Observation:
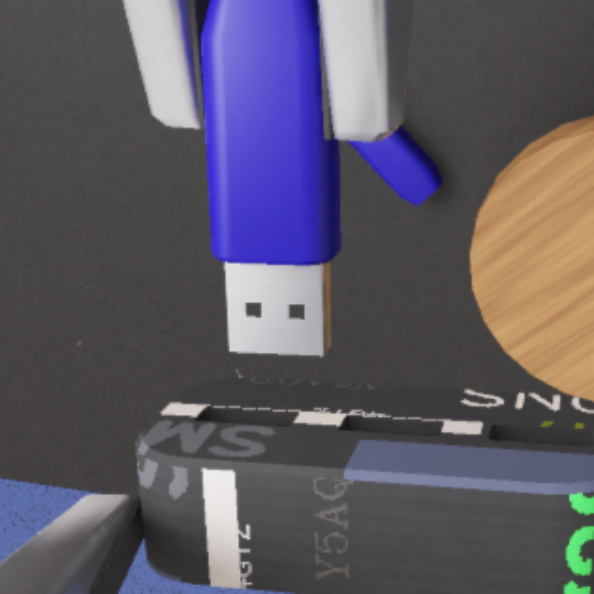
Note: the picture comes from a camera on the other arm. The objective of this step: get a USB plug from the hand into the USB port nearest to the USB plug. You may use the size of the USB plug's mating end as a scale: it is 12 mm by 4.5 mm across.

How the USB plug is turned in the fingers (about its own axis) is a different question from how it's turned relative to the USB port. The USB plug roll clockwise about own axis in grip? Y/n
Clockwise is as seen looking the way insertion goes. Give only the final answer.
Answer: no

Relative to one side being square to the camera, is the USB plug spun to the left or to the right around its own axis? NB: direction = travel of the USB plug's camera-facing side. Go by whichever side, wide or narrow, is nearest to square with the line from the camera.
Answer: left

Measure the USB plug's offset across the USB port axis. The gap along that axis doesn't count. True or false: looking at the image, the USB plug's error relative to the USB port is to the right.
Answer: True

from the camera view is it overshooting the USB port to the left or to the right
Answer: to the right

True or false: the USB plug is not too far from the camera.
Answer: False

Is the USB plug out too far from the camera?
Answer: Yes

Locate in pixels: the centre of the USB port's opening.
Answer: (247, 416)

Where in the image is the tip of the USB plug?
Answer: (280, 349)

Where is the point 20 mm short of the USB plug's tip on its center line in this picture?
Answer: (275, 188)

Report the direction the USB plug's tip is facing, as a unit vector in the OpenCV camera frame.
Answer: [0.00, 0.94, 0.34]

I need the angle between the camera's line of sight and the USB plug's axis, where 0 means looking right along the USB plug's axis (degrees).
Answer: 72

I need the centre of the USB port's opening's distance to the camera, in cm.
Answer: 14.4 cm

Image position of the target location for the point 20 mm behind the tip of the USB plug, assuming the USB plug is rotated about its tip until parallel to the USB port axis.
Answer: (273, 188)

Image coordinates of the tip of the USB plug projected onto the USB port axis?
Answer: (244, 356)
